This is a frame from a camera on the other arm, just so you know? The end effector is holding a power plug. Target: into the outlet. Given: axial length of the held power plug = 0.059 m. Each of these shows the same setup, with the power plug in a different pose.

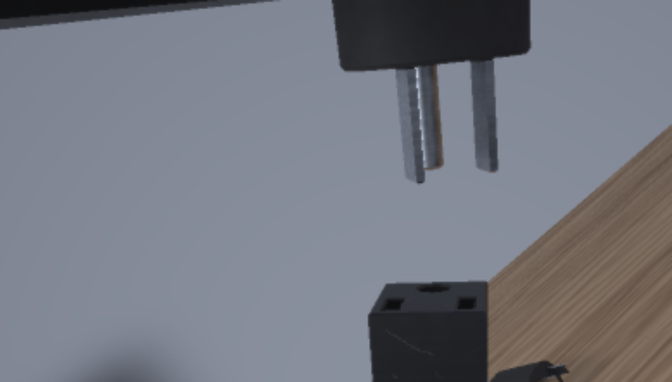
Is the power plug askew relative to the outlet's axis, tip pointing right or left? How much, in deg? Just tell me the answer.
right, 2.6 degrees

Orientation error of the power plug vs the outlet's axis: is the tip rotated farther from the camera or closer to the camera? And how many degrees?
farther, 3.4 degrees
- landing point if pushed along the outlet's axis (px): [445, 290]
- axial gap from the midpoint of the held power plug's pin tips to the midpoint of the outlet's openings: 20.6 mm

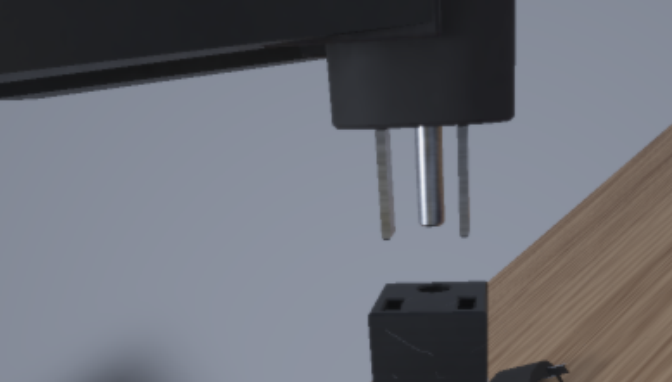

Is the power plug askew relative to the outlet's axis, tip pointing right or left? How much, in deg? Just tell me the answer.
0.0 degrees

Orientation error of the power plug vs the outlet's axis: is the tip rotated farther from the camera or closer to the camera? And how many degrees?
0.0 degrees
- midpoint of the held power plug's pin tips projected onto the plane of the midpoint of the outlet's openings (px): [431, 295]
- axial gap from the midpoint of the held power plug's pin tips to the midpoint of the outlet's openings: 11.5 mm

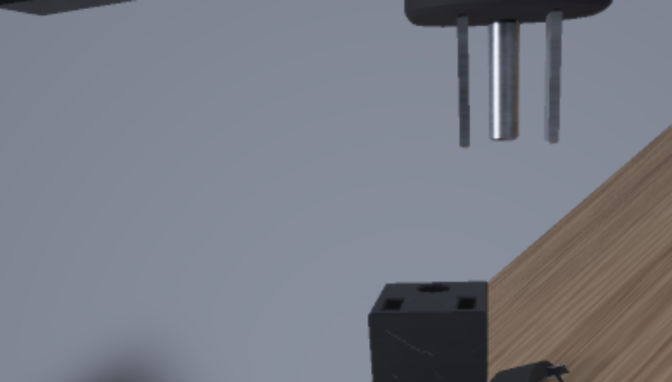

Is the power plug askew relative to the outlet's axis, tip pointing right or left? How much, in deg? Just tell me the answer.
0.0 degrees

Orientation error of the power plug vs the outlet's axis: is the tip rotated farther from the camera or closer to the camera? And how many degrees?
0.0 degrees
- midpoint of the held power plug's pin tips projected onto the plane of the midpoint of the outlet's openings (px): [505, 305]
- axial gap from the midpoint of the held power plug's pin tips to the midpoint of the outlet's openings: 25.7 mm

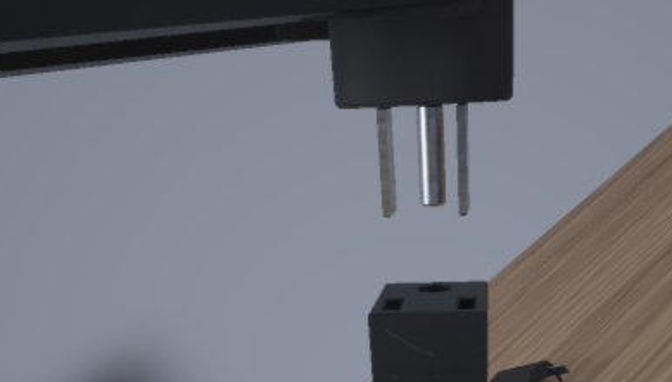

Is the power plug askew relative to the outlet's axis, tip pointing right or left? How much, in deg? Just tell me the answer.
0.0 degrees

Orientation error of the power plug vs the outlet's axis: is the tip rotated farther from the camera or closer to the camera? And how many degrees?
0.0 degrees
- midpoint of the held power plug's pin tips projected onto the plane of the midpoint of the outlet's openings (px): [433, 290]
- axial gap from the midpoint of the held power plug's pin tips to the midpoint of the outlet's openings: 14.3 mm

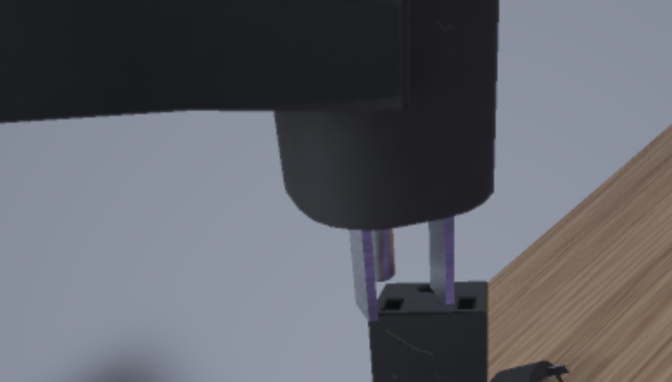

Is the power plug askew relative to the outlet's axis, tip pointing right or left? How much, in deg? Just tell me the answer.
left, 0.4 degrees

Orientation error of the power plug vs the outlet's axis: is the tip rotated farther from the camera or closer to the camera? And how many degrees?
farther, 14.4 degrees
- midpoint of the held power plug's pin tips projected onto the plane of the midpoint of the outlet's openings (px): [395, 314]
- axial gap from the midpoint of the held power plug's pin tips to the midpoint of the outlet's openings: 3.9 mm

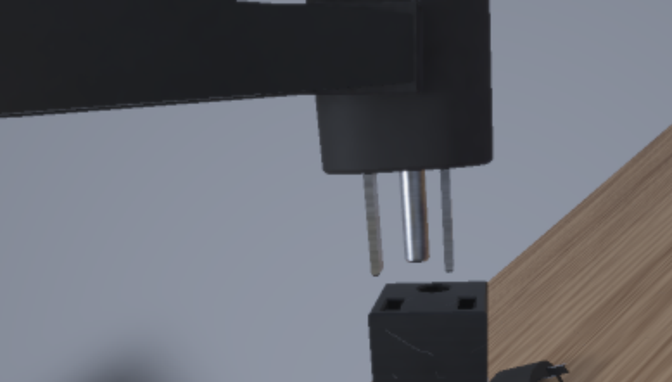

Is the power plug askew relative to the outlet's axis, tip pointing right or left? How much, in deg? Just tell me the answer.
right, 0.9 degrees

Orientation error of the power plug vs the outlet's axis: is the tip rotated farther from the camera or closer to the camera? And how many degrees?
closer, 2.2 degrees
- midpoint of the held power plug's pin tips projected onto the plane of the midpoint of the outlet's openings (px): [416, 290]
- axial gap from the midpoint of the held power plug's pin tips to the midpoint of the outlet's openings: 4.4 mm

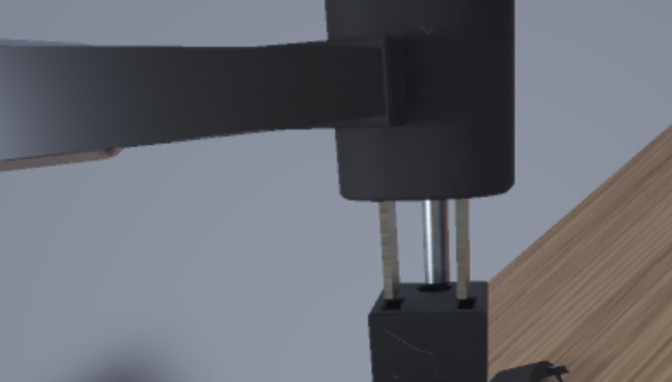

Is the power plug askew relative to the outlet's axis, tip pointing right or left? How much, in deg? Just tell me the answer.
0.0 degrees

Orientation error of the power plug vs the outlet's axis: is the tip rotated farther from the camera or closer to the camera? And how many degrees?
closer, 1.4 degrees
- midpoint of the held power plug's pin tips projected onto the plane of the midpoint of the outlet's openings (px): [432, 292]
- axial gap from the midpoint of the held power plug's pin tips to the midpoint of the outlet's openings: 0.3 mm
